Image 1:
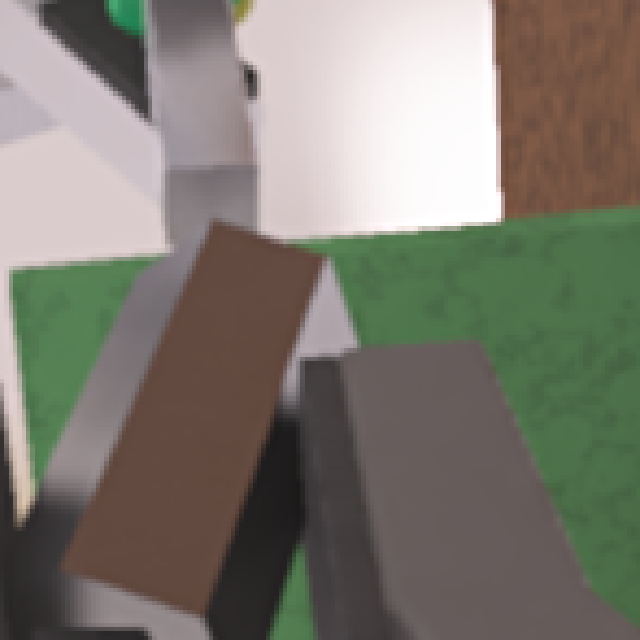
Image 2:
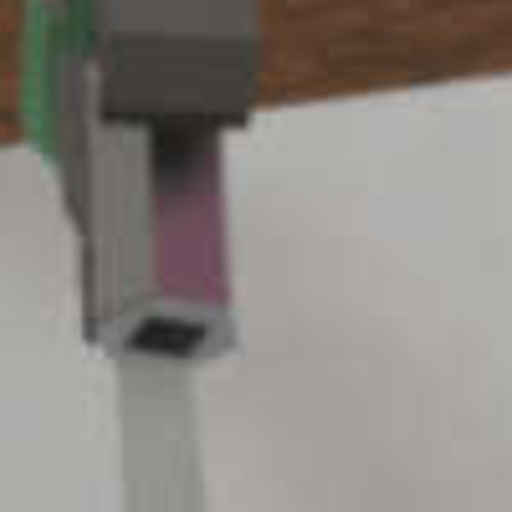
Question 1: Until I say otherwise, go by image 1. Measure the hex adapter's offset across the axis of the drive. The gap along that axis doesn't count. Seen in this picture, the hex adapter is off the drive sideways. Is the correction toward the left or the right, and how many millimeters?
Toward the left, 1.5 mm

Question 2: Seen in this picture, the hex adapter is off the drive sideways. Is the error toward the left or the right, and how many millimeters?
Toward the right, 1.5 mm

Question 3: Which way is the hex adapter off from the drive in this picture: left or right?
right

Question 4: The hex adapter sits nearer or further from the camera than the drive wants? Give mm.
Further, 2.2 mm.

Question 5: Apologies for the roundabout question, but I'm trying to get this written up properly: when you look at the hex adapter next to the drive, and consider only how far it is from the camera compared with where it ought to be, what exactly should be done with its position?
Move it closer to the camera

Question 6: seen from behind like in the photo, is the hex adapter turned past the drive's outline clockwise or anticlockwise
anticlockwise

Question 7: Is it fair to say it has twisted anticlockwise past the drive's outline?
Yes

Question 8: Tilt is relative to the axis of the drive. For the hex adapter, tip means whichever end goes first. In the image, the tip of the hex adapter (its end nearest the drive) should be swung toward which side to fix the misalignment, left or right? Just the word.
left

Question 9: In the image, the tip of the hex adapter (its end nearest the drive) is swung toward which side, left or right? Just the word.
right
